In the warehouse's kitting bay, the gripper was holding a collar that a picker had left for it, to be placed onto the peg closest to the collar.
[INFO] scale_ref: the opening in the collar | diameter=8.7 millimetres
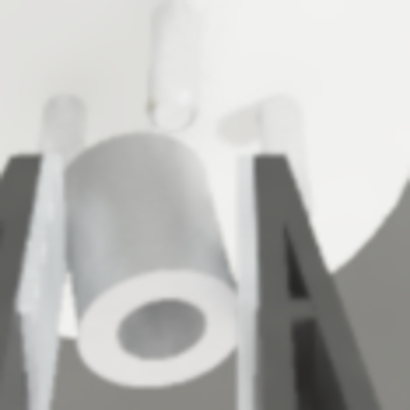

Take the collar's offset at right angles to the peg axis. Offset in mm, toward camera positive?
1.8 mm
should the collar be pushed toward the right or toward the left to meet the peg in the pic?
toward the right
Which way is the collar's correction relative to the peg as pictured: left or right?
Right
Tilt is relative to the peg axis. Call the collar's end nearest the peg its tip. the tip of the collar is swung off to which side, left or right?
left
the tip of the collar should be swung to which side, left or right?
right
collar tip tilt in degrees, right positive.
-10
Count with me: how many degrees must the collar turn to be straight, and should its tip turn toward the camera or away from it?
7 degrees, away from the camera.
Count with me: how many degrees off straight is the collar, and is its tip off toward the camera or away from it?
7 degrees, toward the camera.
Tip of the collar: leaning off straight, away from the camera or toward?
Toward
